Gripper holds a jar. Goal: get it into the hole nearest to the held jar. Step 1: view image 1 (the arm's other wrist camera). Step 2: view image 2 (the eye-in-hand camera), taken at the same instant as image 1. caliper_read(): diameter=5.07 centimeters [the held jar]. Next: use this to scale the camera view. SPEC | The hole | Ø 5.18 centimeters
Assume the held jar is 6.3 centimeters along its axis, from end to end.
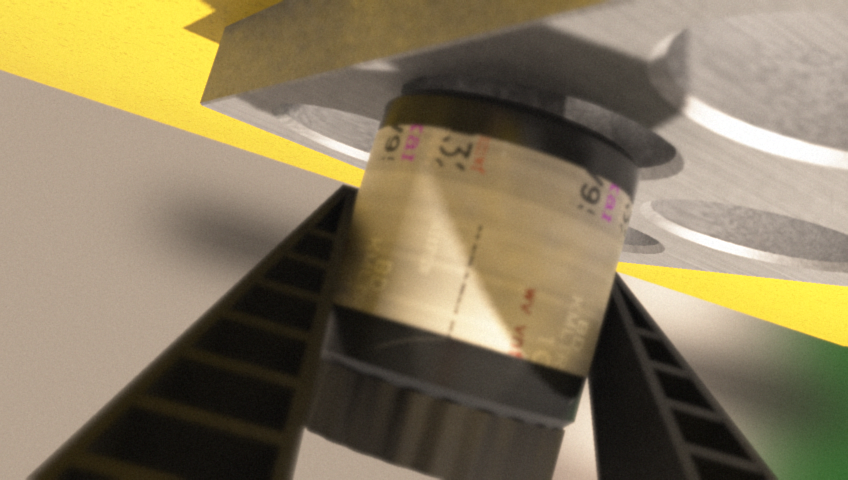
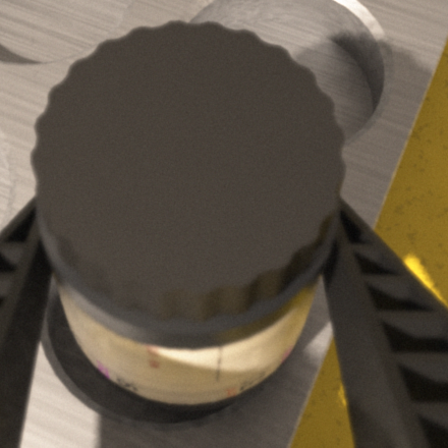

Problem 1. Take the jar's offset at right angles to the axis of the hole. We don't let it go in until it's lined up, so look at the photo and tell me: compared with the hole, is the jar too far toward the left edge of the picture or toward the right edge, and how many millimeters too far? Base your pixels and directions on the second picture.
Toward the right edge, 5 mm

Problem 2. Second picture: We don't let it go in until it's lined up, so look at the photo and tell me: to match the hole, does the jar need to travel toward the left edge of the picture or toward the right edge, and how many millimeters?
Toward the left edge, 5 mm
